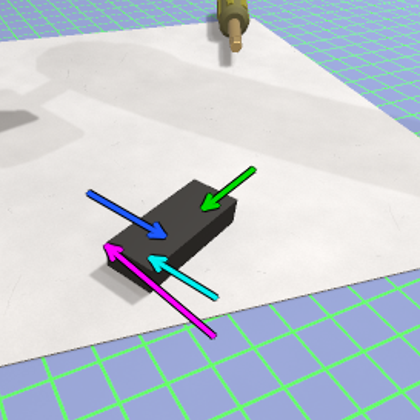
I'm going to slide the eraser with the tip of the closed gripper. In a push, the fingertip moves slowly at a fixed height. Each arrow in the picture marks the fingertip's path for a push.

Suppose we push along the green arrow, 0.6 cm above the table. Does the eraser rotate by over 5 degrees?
No.
